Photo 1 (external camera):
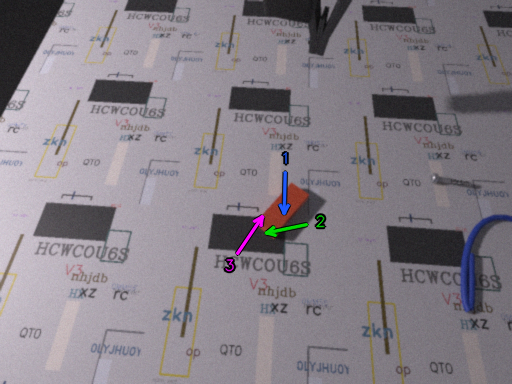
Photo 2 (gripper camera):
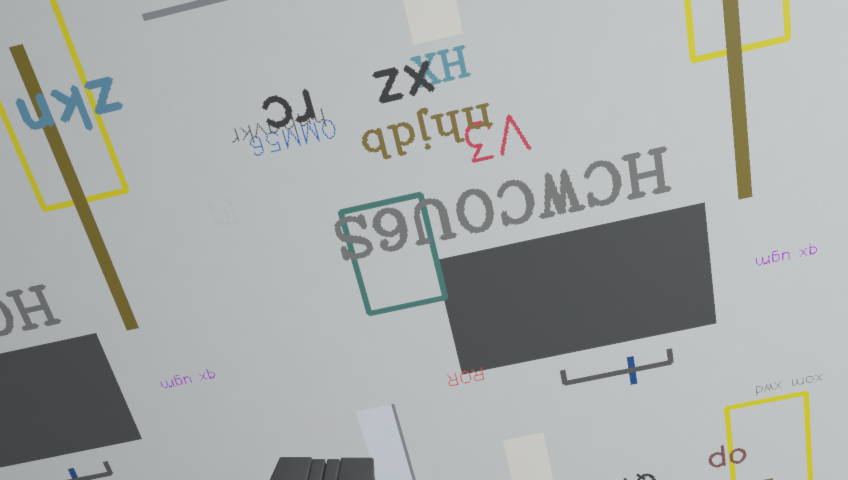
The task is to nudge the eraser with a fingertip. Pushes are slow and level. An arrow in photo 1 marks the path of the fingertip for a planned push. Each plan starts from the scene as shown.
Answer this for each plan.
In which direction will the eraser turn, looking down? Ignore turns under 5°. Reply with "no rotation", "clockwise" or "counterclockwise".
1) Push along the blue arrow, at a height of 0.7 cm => clockwise
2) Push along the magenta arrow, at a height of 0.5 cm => clockwise
